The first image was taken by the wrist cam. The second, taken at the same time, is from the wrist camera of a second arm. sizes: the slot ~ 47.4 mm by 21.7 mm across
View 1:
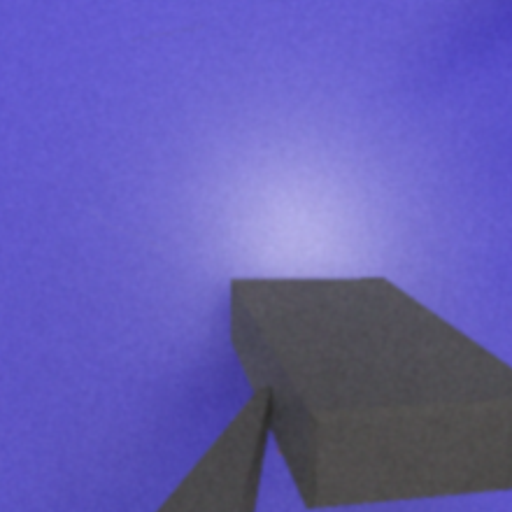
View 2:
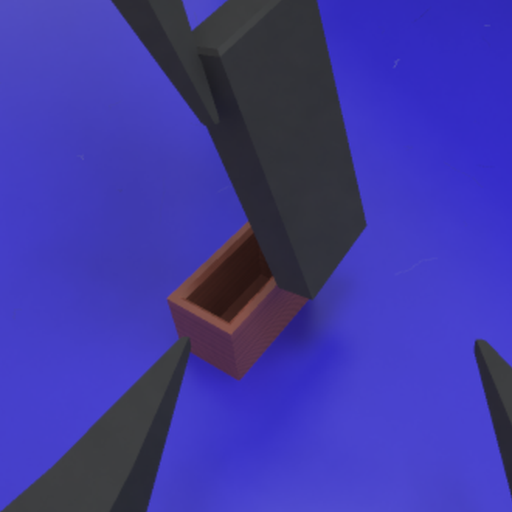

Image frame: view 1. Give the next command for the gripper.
Swing the grasped remote control's back end 7.6° to the left and 12.0° toward the top of the picture, pivoting on its tip. Shift the grasped remote control 20 mm to the right and 26 mm toward the bottom of the picture. Then guide it straight in.

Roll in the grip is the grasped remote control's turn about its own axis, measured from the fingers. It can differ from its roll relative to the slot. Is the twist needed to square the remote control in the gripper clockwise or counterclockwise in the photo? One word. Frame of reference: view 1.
counterclockwise
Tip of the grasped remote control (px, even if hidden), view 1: [307, 307]
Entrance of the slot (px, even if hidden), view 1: [377, 397]
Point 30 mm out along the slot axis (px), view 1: [396, 414]
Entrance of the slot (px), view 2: [243, 270]
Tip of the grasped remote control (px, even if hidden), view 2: [324, 258]
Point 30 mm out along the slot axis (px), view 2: [236, 214]
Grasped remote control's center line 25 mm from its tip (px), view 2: [309, 212]
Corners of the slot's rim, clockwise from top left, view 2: [184, 295], [256, 226], [297, 246], [228, 319]
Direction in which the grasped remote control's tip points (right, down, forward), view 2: [0.22, 0.58, 0.78]
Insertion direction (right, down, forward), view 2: [-0.03, 0.60, 0.80]
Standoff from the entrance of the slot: 5 mm
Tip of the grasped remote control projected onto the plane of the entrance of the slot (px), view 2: [323, 265]
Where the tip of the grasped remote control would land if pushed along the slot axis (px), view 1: [306, 306]
